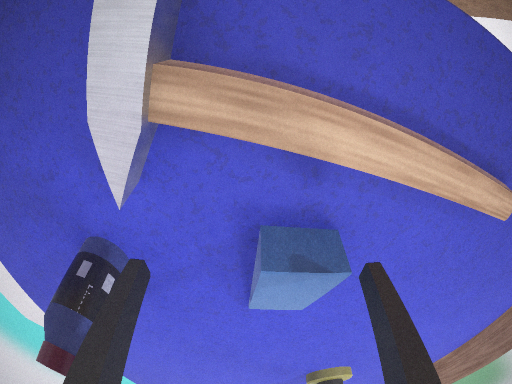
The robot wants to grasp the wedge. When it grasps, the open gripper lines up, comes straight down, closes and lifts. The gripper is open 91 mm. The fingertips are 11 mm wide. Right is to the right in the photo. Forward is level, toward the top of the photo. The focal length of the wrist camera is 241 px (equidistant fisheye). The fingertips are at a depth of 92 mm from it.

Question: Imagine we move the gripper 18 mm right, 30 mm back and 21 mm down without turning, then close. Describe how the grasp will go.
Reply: It's held firmly, and lifts cleanly.

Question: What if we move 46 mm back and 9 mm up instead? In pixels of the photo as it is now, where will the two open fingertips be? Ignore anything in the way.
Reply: [170, 329] and [339, 331]

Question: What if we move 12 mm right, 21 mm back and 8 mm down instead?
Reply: [187, 281] and [366, 279]

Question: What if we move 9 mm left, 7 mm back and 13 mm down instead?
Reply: [143, 254] and [332, 259]

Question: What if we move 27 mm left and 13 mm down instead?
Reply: [109, 239] and [297, 249]

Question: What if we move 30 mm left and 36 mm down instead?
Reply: [121, 211] and [285, 215]

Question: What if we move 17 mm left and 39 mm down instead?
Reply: [142, 208] and [309, 212]

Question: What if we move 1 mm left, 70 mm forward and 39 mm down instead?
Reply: [142, 75] and [363, 76]

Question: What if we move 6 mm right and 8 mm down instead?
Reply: [164, 254] and [369, 255]
